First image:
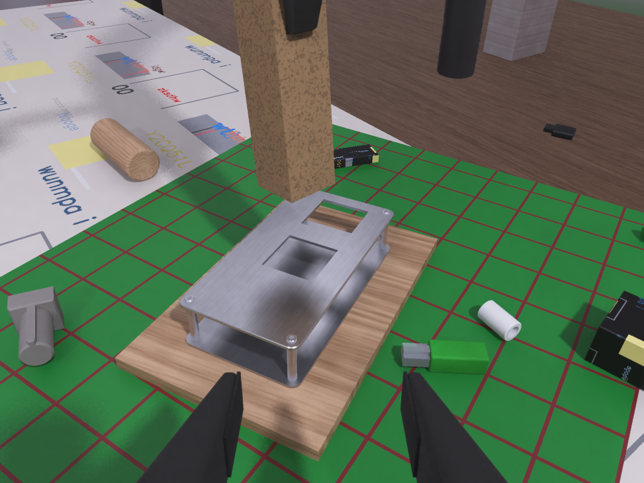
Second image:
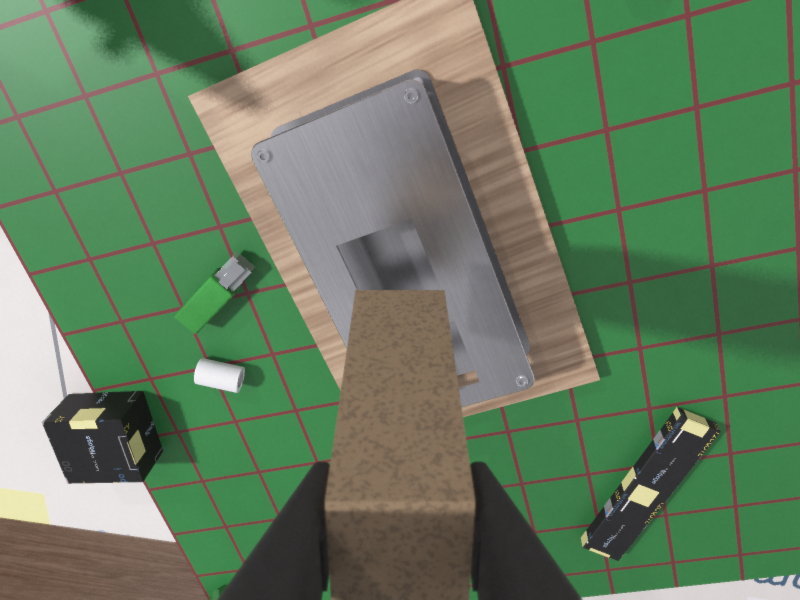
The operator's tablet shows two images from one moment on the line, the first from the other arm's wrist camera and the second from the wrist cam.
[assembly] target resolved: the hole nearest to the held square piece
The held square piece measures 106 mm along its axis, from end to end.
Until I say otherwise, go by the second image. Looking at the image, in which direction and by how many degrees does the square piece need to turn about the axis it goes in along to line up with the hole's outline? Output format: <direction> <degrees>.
counterclockwise 22.4
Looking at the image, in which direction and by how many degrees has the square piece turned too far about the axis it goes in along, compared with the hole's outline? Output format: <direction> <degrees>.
clockwise 22.4
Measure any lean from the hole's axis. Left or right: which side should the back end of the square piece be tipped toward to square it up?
Left
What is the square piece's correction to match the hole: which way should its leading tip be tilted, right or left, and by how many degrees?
Right, 5.6 degrees
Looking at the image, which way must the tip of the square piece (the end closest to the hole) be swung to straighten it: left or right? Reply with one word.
right
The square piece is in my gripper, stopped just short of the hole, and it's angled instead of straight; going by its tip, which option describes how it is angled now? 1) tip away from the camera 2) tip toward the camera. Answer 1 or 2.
1
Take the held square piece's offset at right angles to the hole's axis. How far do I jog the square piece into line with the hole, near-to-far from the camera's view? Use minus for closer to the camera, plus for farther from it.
-2 mm
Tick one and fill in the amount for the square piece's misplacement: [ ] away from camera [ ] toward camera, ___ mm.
Away from camera, 2 mm
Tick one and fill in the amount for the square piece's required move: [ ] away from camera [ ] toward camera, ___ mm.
Toward camera, 2 mm
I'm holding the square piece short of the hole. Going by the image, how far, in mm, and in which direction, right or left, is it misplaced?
10 mm, right
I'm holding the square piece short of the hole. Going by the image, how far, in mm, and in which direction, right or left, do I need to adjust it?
10 mm, left
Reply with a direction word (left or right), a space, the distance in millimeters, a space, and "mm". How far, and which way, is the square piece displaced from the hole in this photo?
right 10 mm
